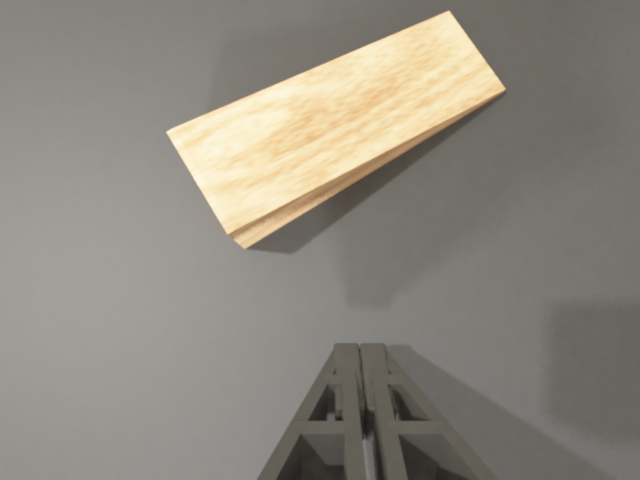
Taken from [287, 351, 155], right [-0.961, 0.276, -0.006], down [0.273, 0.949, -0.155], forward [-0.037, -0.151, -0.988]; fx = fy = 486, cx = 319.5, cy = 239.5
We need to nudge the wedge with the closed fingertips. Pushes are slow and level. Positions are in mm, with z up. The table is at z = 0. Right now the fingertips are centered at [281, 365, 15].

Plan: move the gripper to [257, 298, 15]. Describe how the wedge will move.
It slides, and turns counterclockwise by about 25° (seen from above).

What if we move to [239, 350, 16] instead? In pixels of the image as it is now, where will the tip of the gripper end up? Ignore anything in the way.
[485, 266]

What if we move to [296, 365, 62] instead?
[298, 402]
